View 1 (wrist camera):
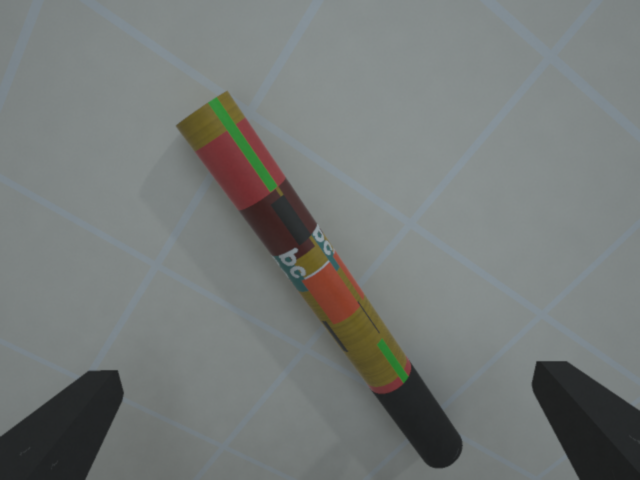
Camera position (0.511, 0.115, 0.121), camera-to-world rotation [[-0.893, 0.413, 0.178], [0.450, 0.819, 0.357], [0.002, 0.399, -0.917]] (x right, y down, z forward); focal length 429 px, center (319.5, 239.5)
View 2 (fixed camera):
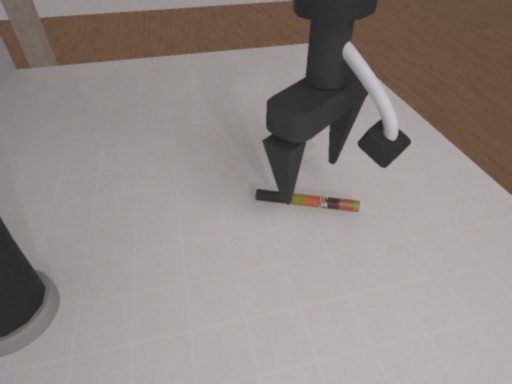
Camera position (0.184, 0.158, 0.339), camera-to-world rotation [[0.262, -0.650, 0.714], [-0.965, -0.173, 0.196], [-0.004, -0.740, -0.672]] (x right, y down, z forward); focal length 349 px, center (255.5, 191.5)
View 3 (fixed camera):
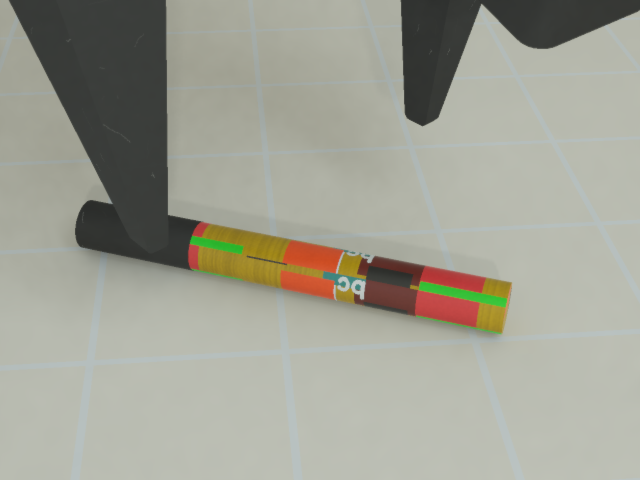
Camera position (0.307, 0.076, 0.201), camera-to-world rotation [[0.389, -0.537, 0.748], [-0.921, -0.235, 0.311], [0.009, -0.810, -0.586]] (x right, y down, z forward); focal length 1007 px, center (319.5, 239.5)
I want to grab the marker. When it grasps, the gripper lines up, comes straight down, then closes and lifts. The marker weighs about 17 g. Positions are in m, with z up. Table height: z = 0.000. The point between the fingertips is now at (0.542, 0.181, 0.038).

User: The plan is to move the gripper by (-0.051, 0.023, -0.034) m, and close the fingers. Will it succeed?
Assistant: No.
